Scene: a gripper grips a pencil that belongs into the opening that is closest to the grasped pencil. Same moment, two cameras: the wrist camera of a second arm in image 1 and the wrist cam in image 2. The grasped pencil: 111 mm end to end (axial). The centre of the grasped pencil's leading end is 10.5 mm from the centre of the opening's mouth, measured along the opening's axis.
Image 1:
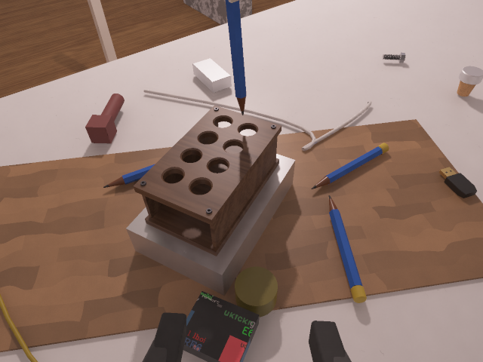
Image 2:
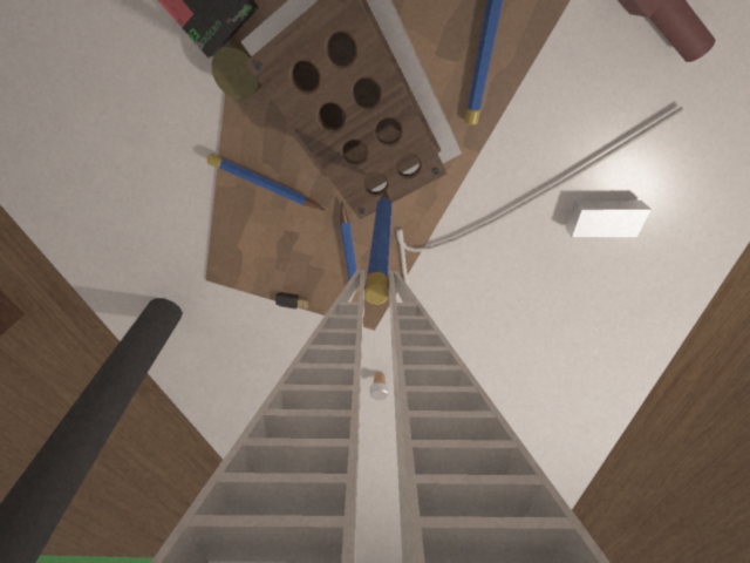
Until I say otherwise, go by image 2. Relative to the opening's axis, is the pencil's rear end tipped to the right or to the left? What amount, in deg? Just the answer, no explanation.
Left, 1°

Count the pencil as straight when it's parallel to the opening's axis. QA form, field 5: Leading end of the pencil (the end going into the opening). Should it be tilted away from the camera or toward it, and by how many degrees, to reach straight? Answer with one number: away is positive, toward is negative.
-4°

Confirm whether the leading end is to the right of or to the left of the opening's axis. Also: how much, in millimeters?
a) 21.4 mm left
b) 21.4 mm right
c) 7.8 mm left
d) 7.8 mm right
d
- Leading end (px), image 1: [242, 115]
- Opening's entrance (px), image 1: [247, 129]
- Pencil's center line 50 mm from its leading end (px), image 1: [238, 63]
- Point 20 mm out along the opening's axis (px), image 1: [247, 110]
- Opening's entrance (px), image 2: [374, 184]
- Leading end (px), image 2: [385, 191]
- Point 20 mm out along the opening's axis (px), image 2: [373, 198]
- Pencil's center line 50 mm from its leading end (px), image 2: [382, 226]
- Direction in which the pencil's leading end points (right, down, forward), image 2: [0.06, -0.59, 0.80]
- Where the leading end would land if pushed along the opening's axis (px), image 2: [386, 184]
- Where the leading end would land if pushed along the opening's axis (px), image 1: [243, 124]

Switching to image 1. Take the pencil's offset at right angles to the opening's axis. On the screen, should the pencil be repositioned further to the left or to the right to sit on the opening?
It should be repositioned further to the right.

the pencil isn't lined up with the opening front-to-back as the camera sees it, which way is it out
back, away from the camera

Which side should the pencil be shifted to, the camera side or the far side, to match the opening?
The camera side, 6.6 mm.
